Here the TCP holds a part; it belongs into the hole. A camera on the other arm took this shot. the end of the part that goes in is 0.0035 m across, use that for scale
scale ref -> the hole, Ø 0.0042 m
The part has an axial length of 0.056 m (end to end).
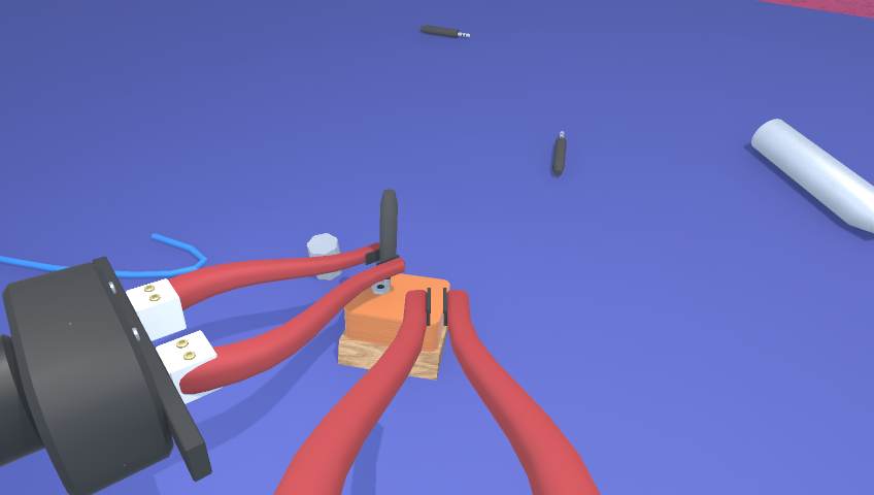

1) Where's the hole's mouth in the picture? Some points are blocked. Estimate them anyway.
(380, 286)
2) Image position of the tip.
(387, 284)
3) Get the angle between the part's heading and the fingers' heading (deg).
90°
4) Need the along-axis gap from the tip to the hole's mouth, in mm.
0.2 mm
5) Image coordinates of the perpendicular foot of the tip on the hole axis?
(380, 286)
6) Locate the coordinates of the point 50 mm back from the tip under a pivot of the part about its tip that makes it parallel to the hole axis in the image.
(386, 200)
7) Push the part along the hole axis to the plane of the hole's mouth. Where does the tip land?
(387, 284)
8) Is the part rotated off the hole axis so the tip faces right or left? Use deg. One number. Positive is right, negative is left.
-1
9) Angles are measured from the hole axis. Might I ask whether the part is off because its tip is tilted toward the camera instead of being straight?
No
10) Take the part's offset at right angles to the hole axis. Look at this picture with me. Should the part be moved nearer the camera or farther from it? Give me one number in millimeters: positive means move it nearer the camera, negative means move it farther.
+2.2 mm
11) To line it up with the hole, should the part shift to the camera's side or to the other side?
the camera's side
